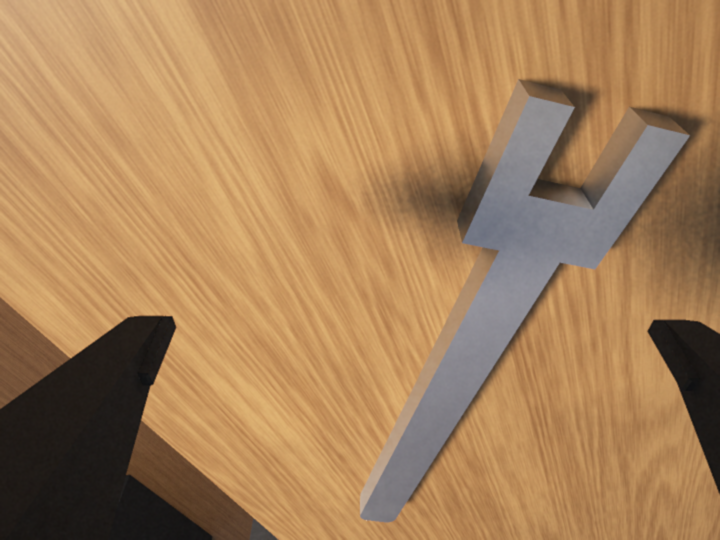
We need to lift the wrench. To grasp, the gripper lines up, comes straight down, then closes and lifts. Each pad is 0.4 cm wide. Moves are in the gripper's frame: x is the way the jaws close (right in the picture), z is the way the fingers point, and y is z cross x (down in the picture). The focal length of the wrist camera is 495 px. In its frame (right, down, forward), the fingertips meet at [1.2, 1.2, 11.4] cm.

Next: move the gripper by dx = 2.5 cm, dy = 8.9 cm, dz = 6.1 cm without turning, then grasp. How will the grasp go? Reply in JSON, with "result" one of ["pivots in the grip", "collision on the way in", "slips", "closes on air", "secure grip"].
{"result": "secure grip"}

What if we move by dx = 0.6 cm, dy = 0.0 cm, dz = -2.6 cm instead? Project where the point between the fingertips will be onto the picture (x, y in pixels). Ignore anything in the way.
[452, 424]

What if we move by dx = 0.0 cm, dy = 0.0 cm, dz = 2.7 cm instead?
[404, 249]

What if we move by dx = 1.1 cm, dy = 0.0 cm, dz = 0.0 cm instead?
[459, 322]

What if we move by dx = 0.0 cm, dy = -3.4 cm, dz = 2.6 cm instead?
[412, 133]
